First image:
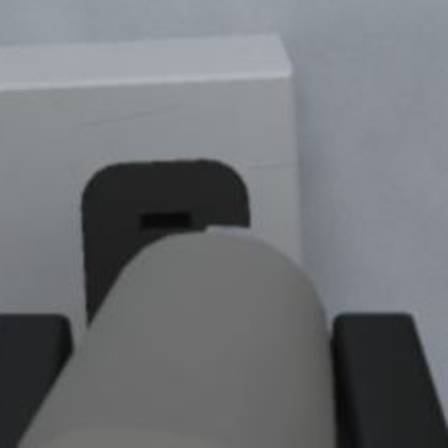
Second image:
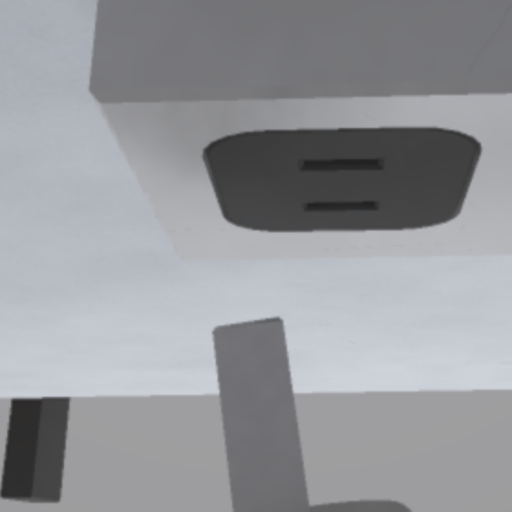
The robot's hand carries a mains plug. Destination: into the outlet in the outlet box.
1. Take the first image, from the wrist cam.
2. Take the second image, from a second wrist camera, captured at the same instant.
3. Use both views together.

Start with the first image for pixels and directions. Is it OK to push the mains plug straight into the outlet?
No. Swing the mains plug's back end 8 degrees right and 8 degrees away from the camera, pivoting on its tip. Twist it 2 degrees counterclockwise, as seen from its back end. Shift the mains plug 9 mm left and 4 mm away from the camera. Then guide it straight in.
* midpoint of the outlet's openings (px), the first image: (168, 265)
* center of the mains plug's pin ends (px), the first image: (232, 282)
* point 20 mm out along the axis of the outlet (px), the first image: (162, 351)
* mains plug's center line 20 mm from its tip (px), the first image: (213, 356)
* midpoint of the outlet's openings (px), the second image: (341, 186)
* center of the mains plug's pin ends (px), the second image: (249, 324)
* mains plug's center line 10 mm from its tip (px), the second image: (264, 440)
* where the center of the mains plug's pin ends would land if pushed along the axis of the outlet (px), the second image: (250, 200)
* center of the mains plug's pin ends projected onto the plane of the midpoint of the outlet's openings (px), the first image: (228, 237)
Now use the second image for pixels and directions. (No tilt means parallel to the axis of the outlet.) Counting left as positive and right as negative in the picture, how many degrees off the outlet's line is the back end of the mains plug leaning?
-8°
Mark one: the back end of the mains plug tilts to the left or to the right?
right
